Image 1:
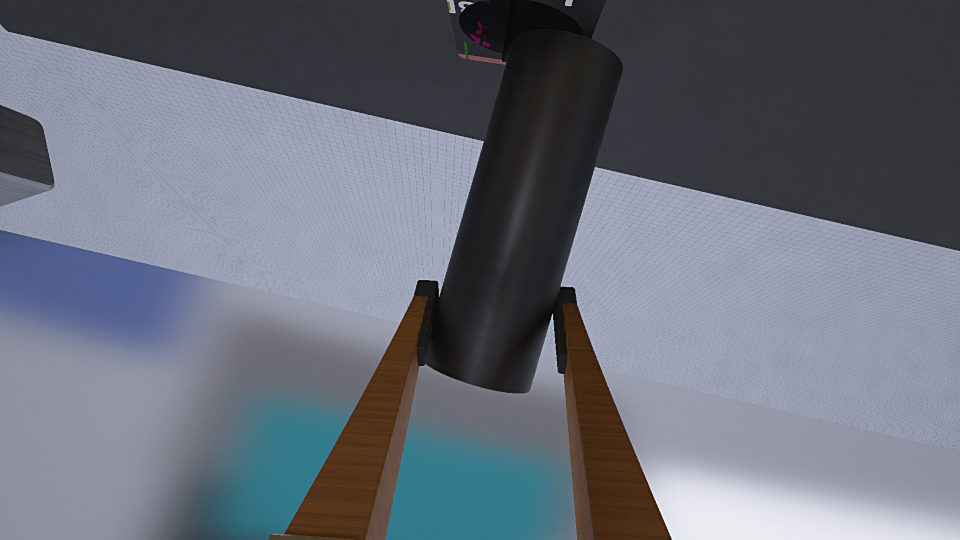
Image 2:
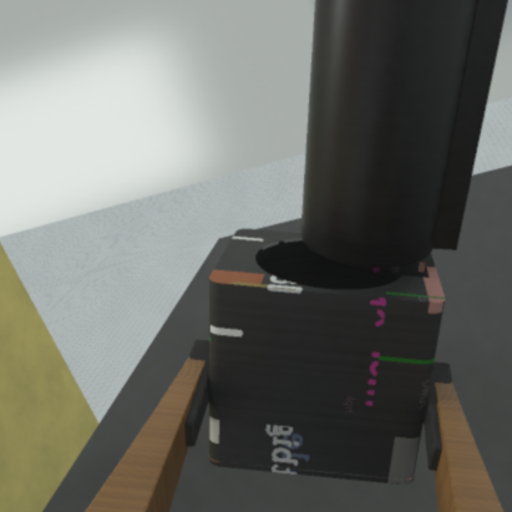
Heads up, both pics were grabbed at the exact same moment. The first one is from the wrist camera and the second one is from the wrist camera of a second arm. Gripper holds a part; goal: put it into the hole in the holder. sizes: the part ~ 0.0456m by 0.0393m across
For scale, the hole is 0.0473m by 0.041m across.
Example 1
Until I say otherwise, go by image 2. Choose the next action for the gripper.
Tilt the part's rear end 7° away from the camera, pivoting on its tip. Twist it 4° clockwise, as seen from its rear end. Shift the part 10 mm left and 17 mm towards the camera. Then guide it straight in.
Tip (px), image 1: [566, 58]
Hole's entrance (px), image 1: [520, 31]
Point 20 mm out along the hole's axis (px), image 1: [510, 91]
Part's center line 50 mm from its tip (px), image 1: [526, 198]
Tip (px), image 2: [366, 237]
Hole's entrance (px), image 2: [330, 261]
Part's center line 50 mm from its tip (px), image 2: [389, 56]
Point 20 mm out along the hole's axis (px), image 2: [336, 188]
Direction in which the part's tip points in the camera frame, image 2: [-0.07, 0.84, 0.54]
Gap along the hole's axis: 2 mm
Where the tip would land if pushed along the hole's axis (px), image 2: [365, 245]
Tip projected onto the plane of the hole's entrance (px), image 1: [567, 51]

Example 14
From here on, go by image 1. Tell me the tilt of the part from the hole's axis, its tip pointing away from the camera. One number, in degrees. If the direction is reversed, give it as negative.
0

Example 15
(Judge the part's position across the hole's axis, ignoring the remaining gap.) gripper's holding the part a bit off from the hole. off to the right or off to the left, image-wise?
to the right

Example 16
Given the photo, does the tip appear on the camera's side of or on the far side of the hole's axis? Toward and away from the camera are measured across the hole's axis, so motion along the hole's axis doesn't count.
Far side

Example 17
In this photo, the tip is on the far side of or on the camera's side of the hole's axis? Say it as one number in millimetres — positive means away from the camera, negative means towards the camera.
+10
